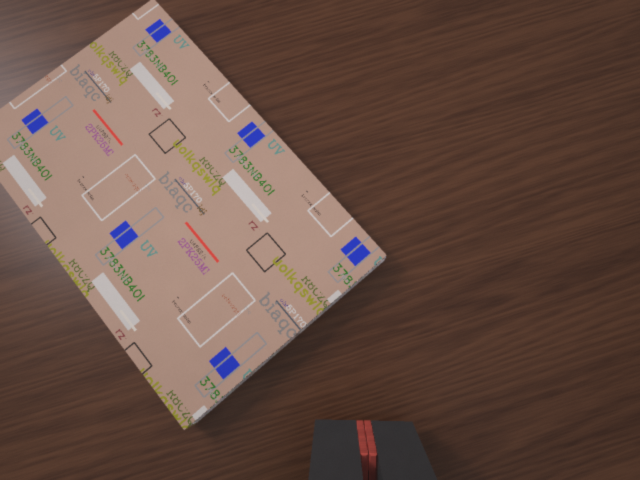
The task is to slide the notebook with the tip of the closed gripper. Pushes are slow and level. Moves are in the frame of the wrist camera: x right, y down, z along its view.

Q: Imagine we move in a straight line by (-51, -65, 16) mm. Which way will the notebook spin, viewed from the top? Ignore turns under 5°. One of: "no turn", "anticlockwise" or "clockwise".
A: no turn

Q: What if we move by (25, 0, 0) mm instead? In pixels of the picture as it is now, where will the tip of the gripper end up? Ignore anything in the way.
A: (438, 456)

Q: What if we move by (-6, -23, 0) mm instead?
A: (346, 386)

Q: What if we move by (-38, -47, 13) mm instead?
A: (252, 307)
